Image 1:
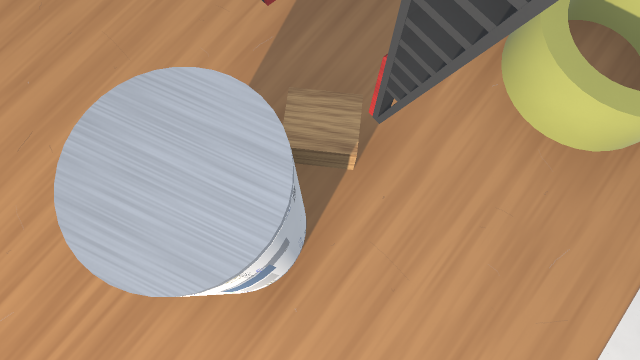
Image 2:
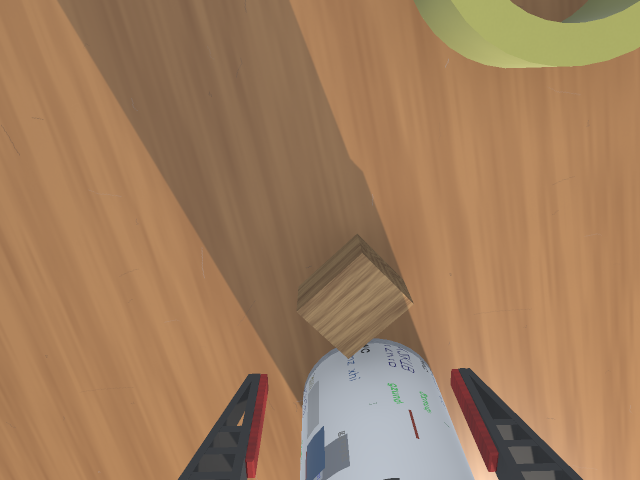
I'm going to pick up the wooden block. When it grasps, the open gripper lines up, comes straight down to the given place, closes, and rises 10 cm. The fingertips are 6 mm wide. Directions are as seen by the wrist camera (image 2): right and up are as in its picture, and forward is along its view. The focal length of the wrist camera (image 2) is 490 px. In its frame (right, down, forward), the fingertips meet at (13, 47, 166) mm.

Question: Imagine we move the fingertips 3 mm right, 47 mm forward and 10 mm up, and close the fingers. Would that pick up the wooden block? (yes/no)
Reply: no

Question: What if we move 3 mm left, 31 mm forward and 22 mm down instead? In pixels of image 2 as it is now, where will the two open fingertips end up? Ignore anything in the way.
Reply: (268, 413) and (421, 409)

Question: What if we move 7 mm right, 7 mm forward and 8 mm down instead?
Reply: (291, 397) and (466, 392)
